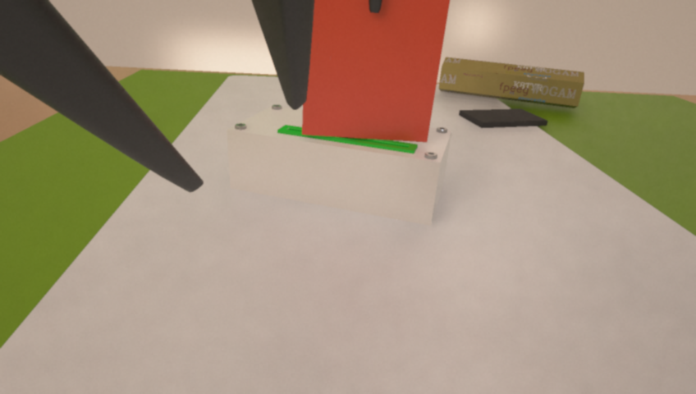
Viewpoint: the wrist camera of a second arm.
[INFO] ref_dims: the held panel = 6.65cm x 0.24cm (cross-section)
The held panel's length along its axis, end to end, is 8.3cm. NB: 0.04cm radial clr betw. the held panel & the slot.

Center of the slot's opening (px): x=346, y=137
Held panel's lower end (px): x=364, y=137
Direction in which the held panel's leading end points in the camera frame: [-0.08, 0.88, 0.47]
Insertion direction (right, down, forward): [-0.06, 0.90, 0.44]

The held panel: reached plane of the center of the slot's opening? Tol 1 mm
Yes
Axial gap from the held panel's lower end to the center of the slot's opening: 0.8 mm
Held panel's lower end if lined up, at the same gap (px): x=346, y=135
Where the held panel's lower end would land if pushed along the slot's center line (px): x=364, y=139

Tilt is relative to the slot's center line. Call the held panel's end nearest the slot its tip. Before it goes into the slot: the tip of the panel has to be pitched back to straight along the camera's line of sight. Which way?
Toward the lens

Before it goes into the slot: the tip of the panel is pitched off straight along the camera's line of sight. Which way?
Away from the lens

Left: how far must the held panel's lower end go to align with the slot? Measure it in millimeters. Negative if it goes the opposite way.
9.9

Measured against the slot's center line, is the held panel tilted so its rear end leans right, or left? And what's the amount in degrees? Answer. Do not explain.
Right, 1°

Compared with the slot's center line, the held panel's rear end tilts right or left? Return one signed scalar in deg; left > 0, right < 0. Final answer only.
-1

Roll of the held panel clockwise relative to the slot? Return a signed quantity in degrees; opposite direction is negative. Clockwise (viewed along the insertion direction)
-18

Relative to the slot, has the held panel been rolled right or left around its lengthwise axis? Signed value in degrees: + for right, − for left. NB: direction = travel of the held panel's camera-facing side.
18
